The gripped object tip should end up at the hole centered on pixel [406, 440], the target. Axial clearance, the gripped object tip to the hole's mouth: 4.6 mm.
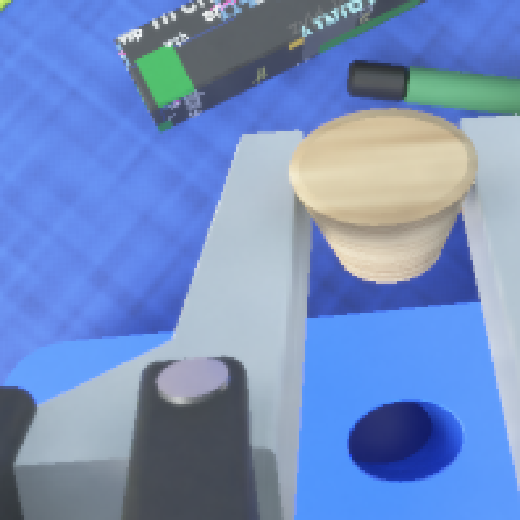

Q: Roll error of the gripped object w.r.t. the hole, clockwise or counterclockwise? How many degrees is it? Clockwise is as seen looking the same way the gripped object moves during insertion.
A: Clockwise, 1.5 deg
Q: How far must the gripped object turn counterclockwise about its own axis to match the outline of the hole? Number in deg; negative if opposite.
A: 1.5
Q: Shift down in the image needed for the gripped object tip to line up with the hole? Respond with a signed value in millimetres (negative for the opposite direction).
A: 29.1
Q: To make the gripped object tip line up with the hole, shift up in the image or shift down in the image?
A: Down
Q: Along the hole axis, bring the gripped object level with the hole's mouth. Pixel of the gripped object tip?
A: (387, 253)
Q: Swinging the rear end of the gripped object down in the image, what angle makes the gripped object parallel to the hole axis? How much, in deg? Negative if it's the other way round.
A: -1.1
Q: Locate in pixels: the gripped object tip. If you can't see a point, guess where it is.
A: (389, 250)
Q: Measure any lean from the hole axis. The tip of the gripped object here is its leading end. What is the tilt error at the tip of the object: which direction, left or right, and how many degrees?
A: Right, 5.7°
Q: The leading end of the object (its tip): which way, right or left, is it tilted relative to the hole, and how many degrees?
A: Right, 5.7°
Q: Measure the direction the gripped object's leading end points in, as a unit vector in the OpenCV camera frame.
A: [0.00, 0.20, 0.98]
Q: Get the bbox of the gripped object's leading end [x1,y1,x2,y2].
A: [345, 224, 434, 276]
